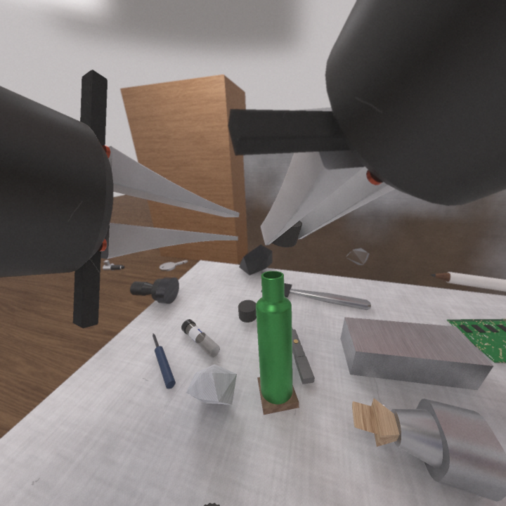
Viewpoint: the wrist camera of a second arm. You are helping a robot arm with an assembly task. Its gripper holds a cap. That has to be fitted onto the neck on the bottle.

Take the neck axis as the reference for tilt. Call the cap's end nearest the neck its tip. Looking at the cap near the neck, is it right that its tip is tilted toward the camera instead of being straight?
No
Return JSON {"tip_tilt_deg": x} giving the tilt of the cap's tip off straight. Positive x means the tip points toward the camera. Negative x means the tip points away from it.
{"tip_tilt_deg": -15}
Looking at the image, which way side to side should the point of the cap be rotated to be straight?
Right
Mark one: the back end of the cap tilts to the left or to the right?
right
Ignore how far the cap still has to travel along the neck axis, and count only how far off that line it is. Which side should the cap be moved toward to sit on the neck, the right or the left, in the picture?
left
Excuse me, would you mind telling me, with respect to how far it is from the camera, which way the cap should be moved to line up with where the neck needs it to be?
Nearer the camera
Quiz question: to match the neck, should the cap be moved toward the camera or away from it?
Toward it
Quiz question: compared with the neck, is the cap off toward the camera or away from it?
Away from it
